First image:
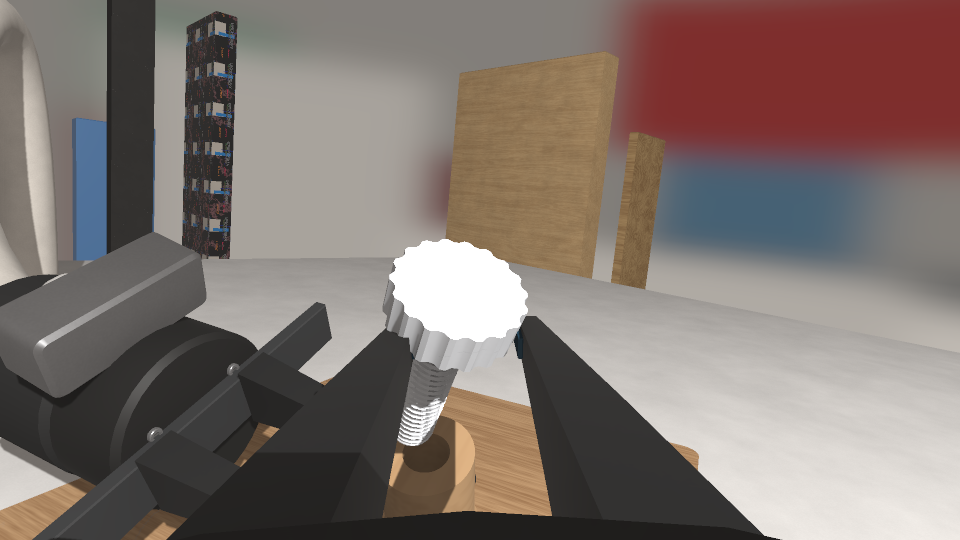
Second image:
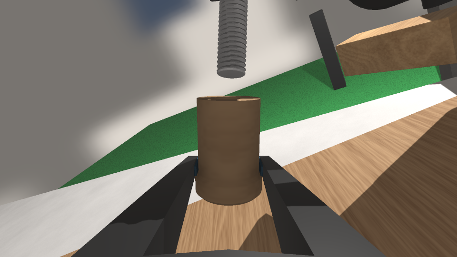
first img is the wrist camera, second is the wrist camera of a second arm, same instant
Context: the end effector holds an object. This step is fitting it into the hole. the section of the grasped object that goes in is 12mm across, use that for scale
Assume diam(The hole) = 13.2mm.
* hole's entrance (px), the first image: (426,452)
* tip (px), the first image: (411,426)
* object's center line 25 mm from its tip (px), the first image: (430,371)
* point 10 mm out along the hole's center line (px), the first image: (424,427)
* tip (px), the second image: (231,74)
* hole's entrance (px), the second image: (228,97)
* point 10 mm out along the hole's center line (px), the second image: (228,73)
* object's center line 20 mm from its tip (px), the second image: (232,27)
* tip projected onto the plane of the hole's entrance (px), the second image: (231,98)
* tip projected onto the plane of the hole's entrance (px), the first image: (413,450)

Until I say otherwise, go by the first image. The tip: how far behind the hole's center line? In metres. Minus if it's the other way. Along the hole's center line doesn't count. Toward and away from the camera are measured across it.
0.001

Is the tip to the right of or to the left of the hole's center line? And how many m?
left, 0.004 m

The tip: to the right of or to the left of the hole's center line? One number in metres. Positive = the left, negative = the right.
0.004

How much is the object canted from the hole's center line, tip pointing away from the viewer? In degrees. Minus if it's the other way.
11

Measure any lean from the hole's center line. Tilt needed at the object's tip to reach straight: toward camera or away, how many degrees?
Toward, 11°

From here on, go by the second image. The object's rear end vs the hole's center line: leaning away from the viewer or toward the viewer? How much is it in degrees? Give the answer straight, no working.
away, 17°
